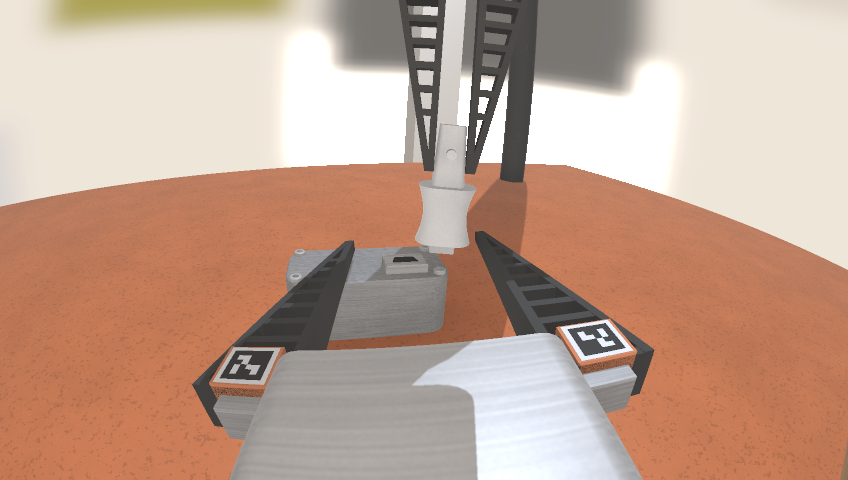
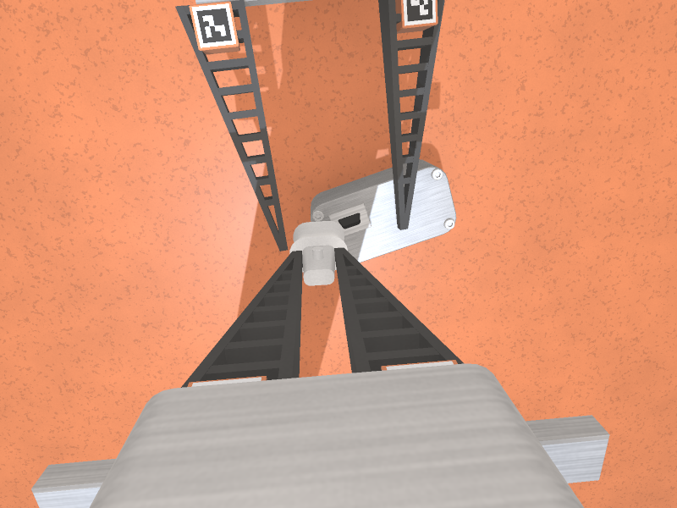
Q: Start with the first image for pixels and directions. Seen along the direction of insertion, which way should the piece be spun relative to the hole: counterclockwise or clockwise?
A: It should be spun counterclockwise.
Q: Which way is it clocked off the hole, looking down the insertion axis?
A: Clockwise
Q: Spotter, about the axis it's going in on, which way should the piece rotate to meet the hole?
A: Counterclockwise
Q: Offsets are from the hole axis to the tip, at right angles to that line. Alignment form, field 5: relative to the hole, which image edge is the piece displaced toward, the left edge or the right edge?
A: Right edge
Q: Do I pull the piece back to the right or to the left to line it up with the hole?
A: left
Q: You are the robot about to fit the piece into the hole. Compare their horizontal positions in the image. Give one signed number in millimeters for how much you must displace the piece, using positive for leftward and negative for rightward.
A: +18.1 mm
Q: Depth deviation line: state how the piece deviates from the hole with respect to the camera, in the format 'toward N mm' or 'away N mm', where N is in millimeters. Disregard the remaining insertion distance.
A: away 5.0 mm
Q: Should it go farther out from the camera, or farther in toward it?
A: Farther in toward the camera, 5.0 mm.
